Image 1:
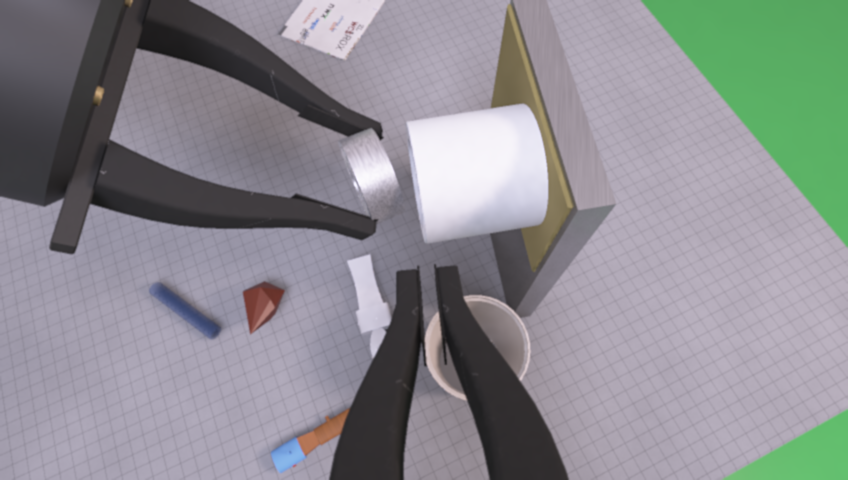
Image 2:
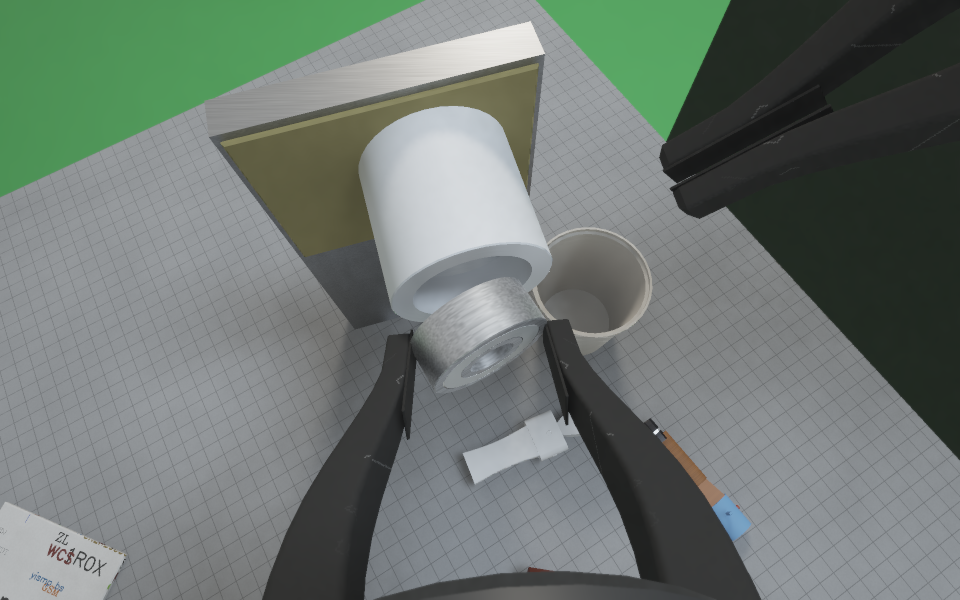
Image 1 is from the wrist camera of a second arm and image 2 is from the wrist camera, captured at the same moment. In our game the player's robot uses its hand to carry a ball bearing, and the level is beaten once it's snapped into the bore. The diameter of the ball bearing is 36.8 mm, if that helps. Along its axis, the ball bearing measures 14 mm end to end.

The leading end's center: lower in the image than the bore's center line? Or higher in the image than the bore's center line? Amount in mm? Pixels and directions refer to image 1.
higher, 7 mm
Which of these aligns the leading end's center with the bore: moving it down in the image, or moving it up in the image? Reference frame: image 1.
down
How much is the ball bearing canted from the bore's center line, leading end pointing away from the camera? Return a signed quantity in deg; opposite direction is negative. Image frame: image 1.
7.4
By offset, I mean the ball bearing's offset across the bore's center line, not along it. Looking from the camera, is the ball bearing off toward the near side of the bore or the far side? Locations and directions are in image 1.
Near side
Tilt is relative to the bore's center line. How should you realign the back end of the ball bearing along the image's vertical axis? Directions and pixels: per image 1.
Tilt it up
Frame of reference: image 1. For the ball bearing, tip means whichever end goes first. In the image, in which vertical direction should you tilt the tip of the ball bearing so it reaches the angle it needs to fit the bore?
Down
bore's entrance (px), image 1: (415, 183)
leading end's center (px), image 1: (387, 171)
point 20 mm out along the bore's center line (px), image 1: (368, 191)
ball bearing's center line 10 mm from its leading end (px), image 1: (364, 180)
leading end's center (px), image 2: (466, 317)
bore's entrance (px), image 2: (473, 287)
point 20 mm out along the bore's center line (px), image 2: (491, 348)
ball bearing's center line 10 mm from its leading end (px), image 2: (484, 345)
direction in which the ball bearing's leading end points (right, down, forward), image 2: [-0.51, -0.79, 0.34]
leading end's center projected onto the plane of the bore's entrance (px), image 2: (457, 284)
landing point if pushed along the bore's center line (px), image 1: (413, 167)
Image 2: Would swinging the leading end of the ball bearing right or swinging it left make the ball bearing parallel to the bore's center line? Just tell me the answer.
right
